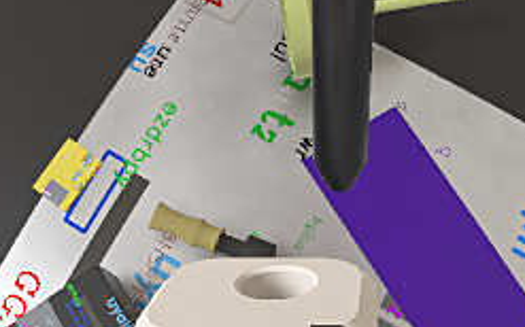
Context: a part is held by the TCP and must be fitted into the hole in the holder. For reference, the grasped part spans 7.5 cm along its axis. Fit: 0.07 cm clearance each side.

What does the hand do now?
Tilt the part's tail end 20 degrees away from the viewer, pivoting on its tip. Shift the part 9.6 mm to the left and 22.4 mm toward the viewer. Then guide it straight in.
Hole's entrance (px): (276, 281)
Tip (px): (339, 183)
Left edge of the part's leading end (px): (325, 183)
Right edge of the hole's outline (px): (313, 279)
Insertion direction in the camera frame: [0.00, 0.93, 0.38]
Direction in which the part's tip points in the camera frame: [-0.06, 0.74, 0.67]

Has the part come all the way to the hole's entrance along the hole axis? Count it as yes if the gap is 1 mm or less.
No
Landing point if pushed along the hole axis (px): (340, 220)
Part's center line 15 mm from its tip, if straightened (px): (337, 87)
